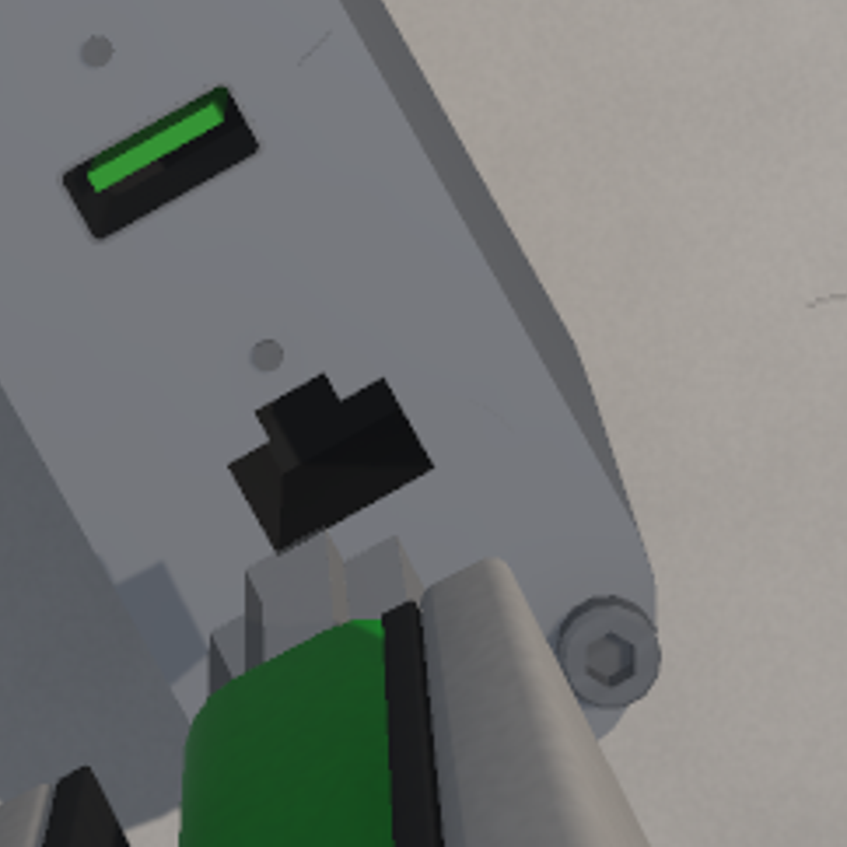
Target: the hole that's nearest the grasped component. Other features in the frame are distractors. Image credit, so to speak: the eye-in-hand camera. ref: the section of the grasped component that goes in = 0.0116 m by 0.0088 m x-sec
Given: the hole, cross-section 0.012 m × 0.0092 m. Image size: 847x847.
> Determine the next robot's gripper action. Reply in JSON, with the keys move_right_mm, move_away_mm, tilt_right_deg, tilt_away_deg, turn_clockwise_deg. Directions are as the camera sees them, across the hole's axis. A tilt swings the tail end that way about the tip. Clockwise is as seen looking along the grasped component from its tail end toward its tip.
{"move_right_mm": 0.0, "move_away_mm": 0.0, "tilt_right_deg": -2, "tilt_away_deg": 0, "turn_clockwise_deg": -2}
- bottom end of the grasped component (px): [330, 633]
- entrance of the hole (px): [330, 466]
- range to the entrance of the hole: 16.7 cm
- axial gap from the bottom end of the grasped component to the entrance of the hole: 25.5 mm
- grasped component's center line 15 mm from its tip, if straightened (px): [329, 766]
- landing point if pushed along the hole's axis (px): [330, 466]
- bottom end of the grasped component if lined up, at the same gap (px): [330, 633]
